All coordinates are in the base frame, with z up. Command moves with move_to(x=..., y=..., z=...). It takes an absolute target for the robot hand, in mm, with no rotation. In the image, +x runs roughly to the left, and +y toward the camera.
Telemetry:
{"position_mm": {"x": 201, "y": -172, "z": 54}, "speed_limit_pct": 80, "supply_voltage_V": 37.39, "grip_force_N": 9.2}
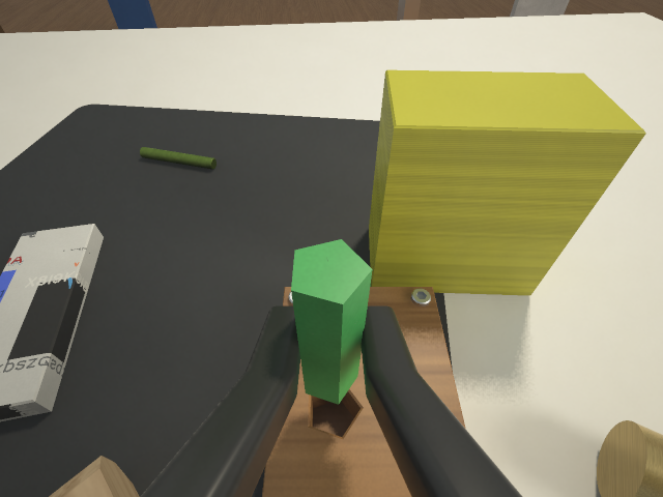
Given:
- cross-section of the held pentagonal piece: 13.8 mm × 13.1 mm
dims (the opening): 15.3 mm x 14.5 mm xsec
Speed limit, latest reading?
80%
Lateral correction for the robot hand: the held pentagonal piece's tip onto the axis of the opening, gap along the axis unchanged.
move_to(x=200, y=-170, z=54)
